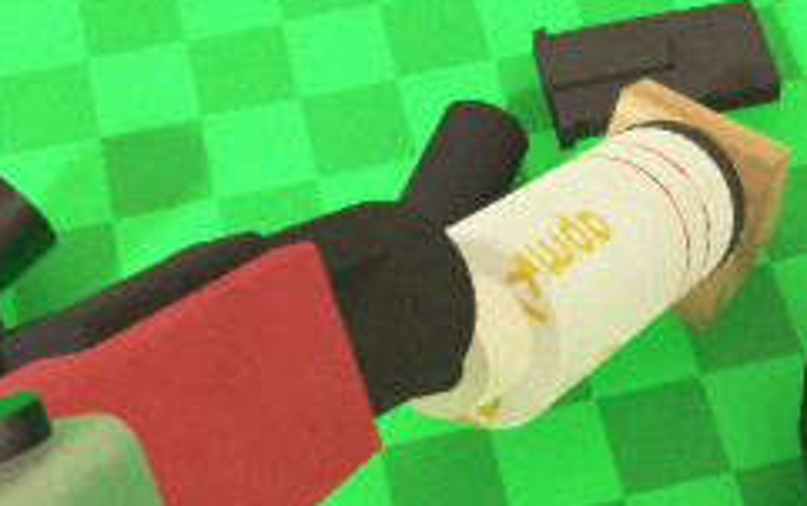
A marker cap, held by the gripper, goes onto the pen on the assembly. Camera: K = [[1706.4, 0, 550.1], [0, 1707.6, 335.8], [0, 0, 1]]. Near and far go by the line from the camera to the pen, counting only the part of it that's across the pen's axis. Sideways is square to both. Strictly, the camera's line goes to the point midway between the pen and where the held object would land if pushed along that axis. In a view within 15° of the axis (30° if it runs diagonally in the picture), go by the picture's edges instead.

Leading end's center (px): (391, 296)
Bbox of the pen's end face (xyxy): [388, 360, 425, 399]
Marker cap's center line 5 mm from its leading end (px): (358, 311)
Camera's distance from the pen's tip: 14.9 cm
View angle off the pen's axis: 37°
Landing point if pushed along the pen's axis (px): (422, 277)
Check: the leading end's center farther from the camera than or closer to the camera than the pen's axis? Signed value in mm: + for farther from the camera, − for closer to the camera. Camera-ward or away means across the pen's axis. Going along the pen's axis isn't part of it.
-7.2
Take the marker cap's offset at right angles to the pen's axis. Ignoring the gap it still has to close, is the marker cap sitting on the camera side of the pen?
Yes
